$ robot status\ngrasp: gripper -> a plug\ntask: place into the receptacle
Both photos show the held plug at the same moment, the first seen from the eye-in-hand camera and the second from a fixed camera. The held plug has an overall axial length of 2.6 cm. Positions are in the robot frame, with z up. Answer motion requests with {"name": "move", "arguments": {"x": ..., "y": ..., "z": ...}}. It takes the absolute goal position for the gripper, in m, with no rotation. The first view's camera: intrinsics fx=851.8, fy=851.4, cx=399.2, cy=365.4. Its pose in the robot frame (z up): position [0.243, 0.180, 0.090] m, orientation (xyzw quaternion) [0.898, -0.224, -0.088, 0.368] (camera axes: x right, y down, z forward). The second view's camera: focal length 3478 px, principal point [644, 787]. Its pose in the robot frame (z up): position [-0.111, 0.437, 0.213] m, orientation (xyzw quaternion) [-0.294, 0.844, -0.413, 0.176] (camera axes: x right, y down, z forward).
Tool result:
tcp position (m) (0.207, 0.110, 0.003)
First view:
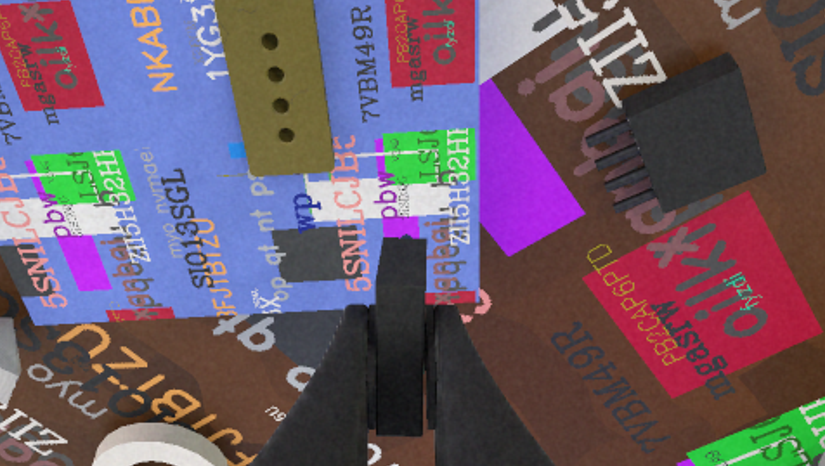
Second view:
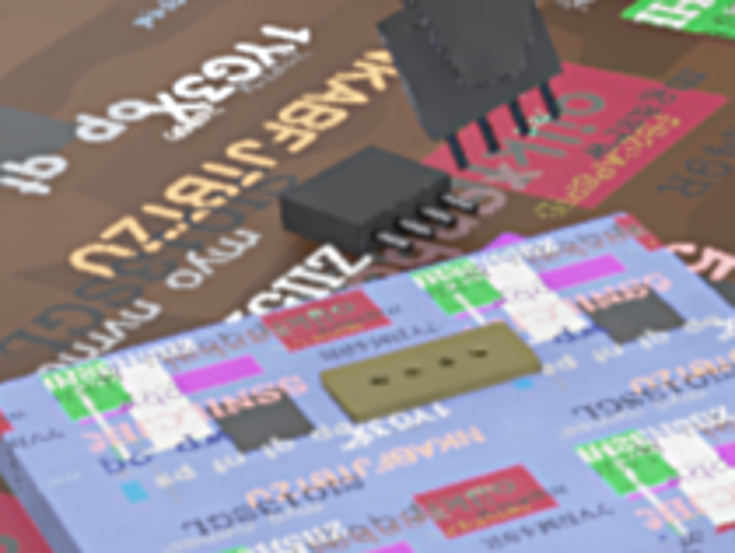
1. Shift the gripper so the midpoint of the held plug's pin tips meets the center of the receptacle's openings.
{"name": "move", "arguments": {"x": 0.200, "y": 0.138, "z": -0.018}}
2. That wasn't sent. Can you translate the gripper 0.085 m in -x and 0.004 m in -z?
{"name": "move", "arguments": {"x": 0.122, "y": 0.110, "z": -0.001}}
